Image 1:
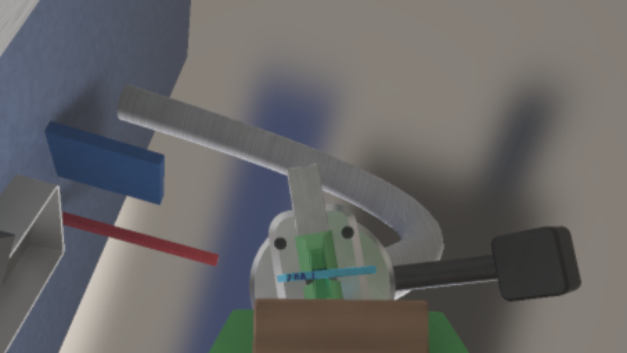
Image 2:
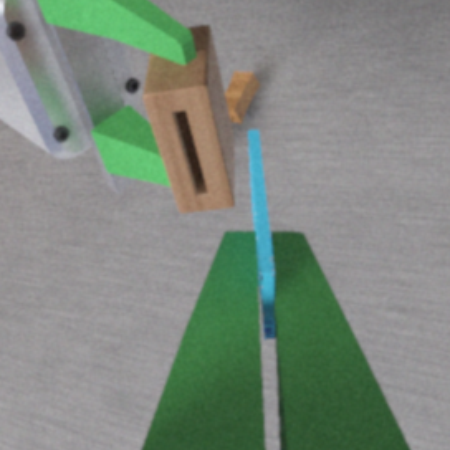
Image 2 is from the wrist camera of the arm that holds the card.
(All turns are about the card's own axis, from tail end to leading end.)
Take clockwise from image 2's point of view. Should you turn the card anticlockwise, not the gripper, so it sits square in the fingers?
no
